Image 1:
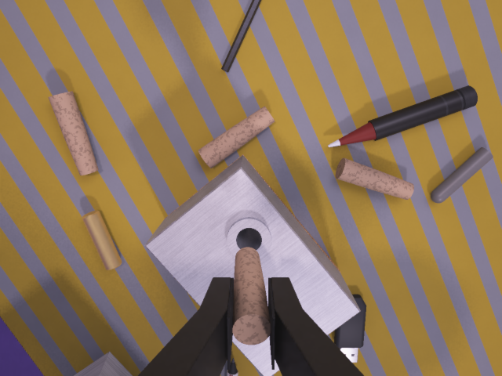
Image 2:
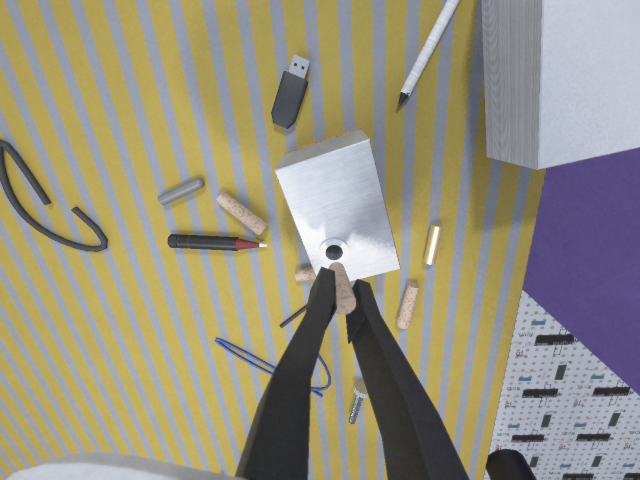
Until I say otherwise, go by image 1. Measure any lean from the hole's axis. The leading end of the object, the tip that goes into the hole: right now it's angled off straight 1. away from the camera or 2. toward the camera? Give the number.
2
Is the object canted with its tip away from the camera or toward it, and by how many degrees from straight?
Tip toward the camera, 11°
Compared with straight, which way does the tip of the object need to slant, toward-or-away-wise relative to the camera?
Away from the camera
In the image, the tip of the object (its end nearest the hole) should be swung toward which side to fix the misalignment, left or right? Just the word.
right
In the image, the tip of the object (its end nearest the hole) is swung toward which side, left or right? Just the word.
left
